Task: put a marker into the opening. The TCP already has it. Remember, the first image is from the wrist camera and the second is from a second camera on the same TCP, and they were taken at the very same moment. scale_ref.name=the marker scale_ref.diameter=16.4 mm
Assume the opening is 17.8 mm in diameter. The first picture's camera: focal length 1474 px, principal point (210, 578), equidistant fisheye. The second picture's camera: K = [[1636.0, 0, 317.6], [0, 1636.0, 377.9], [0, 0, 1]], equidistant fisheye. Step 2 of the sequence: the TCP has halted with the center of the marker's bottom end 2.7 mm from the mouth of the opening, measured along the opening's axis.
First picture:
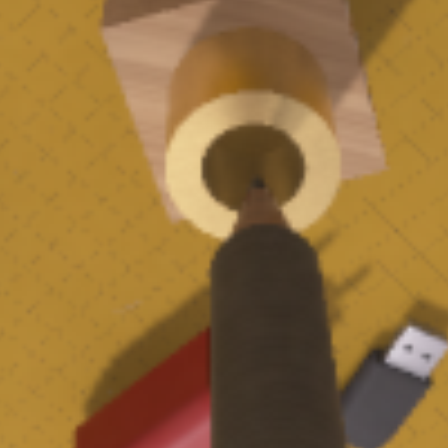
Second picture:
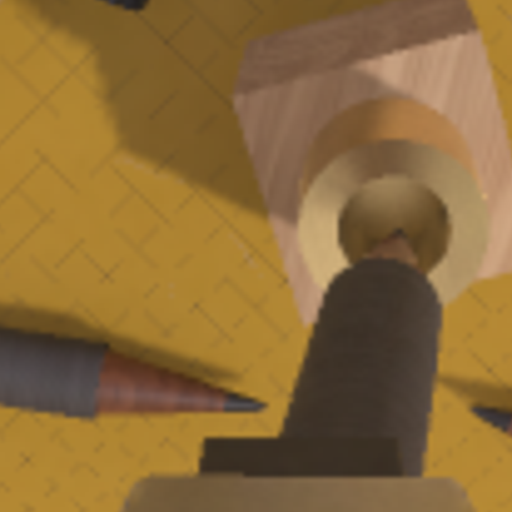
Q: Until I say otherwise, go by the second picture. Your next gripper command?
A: Tilt the marker's tail end 6 degrees right, pivoting on its leading end. Shift the marker 0.7 mm left and 0.5 mm to the far side. Then slide it straight in.
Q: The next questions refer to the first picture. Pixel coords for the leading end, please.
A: (257, 180)
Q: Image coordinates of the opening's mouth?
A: (253, 169)
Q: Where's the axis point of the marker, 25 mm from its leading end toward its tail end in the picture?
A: (262, 245)
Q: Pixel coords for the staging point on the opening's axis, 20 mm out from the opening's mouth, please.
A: (257, 230)
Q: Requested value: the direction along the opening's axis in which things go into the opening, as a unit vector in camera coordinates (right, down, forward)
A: [-0.01, -0.71, 0.71]
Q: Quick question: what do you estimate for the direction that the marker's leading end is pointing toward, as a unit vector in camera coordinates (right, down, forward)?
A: [-0.01, -0.63, 0.78]
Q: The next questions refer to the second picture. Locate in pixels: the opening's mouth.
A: (394, 231)
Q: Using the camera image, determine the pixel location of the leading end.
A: (399, 233)
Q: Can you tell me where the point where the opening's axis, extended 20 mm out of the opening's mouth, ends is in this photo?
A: (398, 275)
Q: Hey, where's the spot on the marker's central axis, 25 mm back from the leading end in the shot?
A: (386, 290)
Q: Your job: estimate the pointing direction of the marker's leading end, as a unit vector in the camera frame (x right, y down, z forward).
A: [0.12, -0.40, 0.91]
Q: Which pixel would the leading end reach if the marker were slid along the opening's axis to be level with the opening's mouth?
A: (398, 227)
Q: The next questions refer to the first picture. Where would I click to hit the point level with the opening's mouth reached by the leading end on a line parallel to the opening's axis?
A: (256, 172)
